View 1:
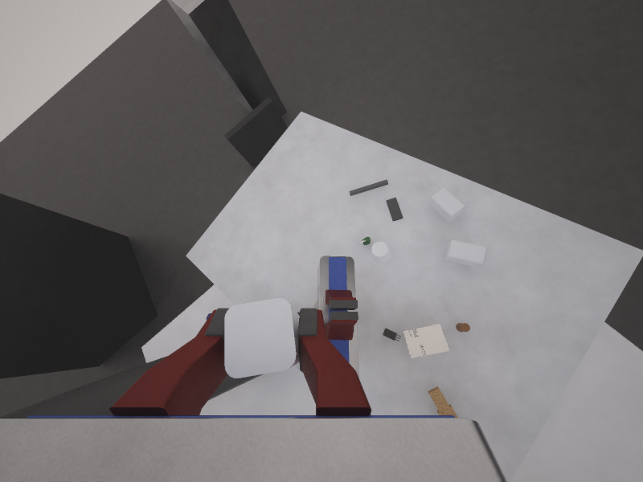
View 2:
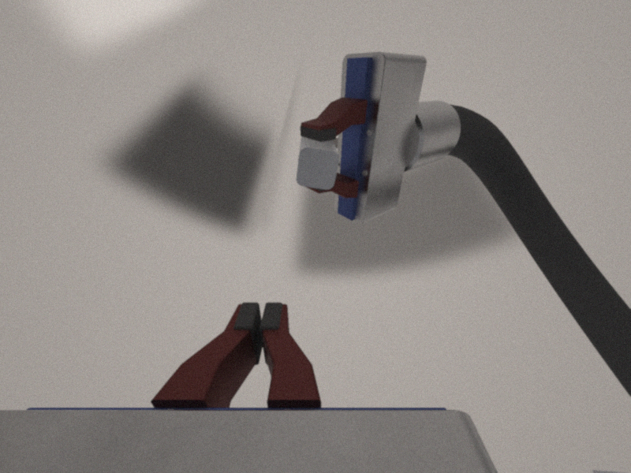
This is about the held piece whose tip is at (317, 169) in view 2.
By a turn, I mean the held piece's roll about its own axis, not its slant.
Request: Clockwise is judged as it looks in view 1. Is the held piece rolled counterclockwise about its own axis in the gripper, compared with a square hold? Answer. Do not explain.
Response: yes

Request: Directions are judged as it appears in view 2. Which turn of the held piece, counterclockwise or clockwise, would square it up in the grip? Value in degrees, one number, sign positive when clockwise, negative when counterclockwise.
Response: -9

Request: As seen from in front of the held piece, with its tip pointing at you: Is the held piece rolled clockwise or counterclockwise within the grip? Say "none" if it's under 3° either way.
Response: clockwise

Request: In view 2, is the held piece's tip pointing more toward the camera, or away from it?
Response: toward
